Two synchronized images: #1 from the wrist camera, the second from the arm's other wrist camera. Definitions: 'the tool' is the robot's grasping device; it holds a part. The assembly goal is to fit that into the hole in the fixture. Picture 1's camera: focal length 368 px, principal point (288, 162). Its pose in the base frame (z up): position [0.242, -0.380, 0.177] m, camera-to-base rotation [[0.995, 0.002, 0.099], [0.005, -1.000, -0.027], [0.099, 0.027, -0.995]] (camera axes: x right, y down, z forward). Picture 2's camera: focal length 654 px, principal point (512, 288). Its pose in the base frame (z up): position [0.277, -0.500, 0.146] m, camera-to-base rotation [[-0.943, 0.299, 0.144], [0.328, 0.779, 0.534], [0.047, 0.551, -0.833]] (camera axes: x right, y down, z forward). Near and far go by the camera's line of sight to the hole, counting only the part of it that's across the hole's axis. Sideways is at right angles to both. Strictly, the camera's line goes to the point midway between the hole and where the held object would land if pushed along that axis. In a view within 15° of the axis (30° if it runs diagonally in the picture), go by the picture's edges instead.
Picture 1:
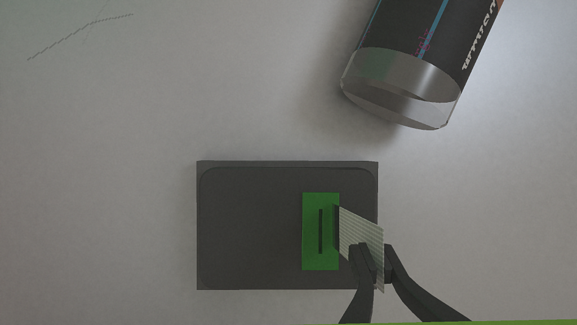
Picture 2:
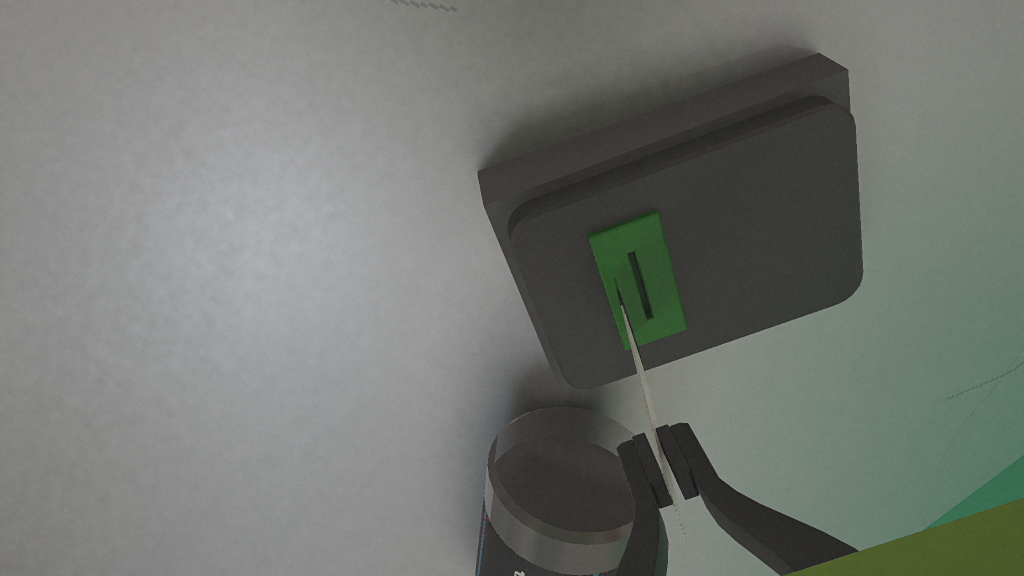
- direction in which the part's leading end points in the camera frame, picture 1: [-0.14, -0.02, 0.99]
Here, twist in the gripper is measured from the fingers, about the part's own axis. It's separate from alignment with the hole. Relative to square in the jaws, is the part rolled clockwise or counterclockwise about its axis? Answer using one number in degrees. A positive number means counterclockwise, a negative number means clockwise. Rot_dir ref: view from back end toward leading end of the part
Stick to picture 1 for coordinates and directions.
0
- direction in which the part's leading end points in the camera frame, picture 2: [-0.01, -0.57, 0.82]
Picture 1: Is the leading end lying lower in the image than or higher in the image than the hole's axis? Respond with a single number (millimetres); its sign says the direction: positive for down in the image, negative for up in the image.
-3.2
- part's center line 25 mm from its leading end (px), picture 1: (351, 238)
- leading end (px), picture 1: (332, 224)
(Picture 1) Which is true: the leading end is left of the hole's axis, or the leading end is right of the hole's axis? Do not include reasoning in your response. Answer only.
right
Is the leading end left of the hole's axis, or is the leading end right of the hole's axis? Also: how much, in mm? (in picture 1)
4.9 mm right
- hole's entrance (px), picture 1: (320, 231)
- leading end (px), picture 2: (625, 309)
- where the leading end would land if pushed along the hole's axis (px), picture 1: (332, 224)
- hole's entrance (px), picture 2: (641, 286)
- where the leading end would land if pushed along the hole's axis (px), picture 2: (623, 305)
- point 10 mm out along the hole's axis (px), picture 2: (654, 312)
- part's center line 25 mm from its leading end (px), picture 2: (644, 386)
